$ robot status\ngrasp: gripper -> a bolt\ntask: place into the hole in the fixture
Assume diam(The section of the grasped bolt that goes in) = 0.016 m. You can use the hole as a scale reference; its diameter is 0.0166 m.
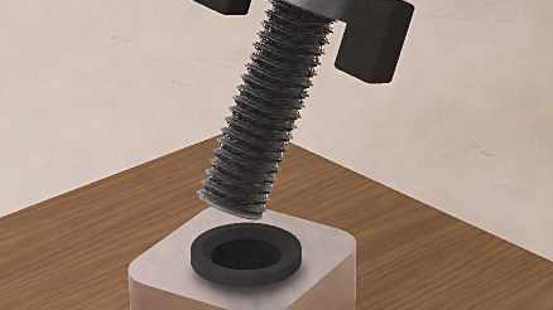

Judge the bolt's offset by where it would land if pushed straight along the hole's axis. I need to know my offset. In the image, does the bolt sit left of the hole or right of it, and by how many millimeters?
Left of it, 4 mm

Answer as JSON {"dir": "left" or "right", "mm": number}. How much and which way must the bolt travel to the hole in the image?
{"dir": "right", "mm": 4}

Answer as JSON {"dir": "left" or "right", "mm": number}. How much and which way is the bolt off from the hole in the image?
{"dir": "left", "mm": 4}

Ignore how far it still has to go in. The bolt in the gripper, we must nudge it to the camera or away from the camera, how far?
Away from the camera, 6 mm.

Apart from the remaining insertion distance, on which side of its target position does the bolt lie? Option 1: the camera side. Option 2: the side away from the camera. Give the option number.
1

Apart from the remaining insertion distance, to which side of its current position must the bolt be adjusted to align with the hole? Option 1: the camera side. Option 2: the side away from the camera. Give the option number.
2

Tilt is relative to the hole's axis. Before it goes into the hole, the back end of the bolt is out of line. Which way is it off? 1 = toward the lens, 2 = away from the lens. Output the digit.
2

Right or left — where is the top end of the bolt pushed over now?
It is pushed over to the right.

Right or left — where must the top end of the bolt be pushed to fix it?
It must be pushed to the left.
